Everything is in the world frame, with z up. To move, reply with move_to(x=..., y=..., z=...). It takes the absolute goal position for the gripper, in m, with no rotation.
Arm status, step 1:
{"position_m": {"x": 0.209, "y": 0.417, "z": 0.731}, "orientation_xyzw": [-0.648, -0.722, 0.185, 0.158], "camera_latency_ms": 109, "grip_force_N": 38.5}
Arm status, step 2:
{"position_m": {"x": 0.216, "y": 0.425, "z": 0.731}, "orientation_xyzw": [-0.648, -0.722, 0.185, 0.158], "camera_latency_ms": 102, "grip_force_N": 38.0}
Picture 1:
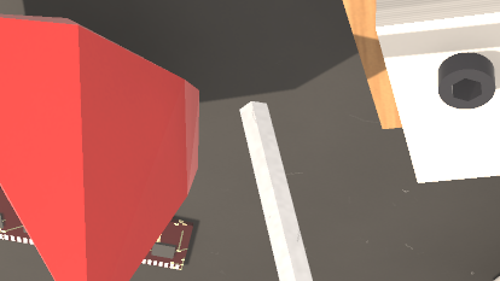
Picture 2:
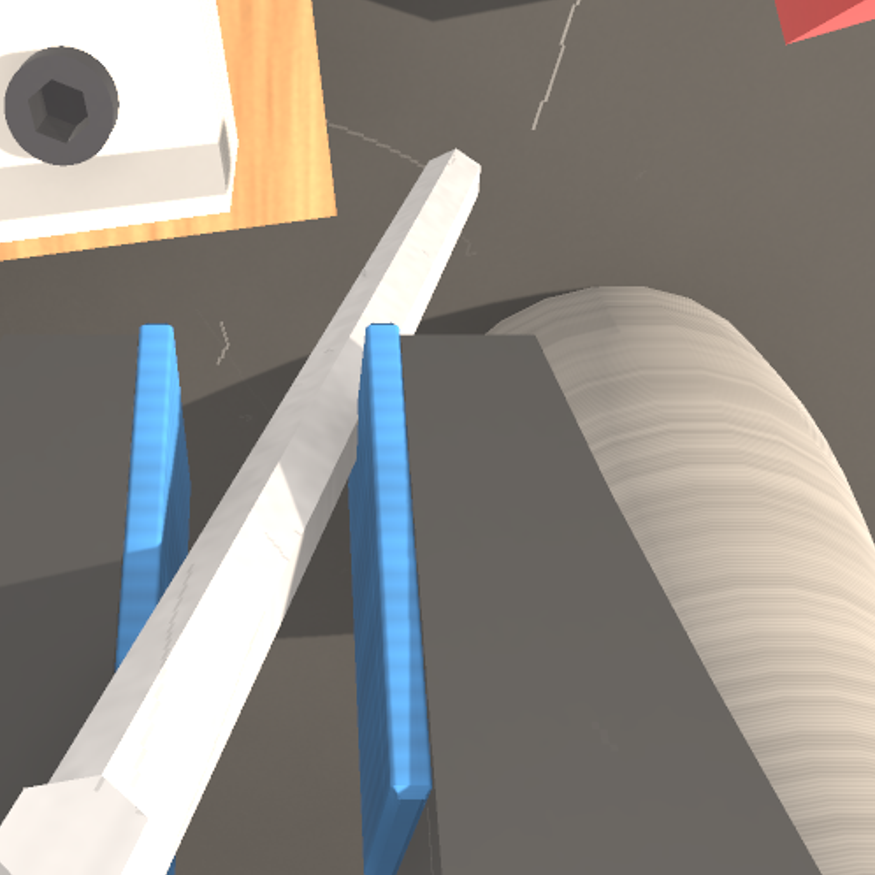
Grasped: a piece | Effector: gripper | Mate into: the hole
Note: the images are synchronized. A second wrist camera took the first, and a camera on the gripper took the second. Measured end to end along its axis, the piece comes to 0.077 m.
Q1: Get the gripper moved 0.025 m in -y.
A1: move_to(x=0.216, y=0.400, z=0.731)

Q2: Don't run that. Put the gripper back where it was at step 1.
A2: move_to(x=0.209, y=0.417, z=0.731)

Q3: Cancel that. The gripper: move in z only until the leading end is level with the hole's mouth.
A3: move_to(x=0.216, y=0.425, z=0.724)
